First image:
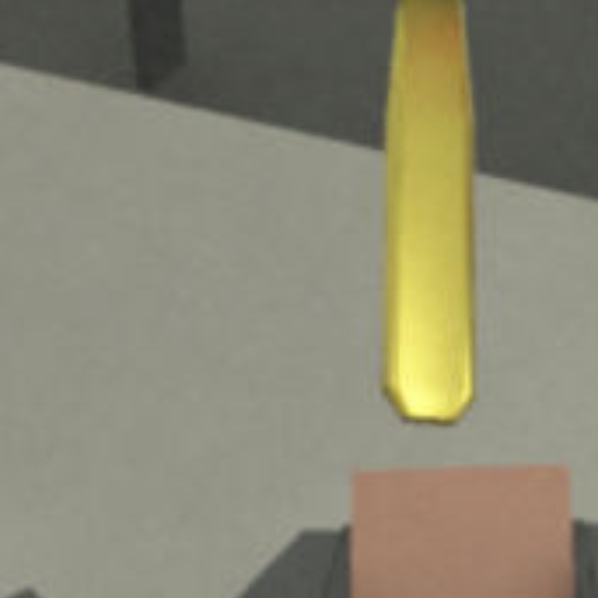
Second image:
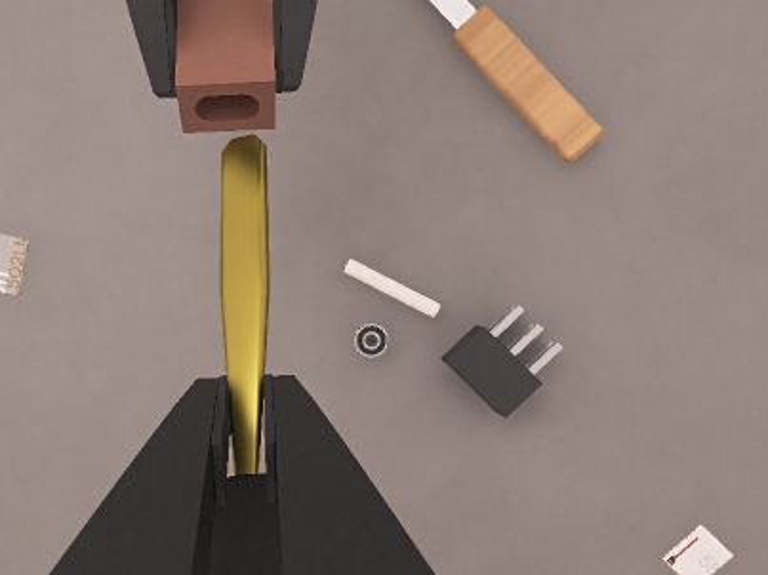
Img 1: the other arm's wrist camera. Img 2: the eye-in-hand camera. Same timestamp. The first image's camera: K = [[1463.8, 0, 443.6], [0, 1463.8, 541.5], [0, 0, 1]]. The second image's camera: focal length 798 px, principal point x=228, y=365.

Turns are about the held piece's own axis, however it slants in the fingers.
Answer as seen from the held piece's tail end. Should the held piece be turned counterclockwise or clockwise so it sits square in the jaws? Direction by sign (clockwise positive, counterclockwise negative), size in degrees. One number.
+17
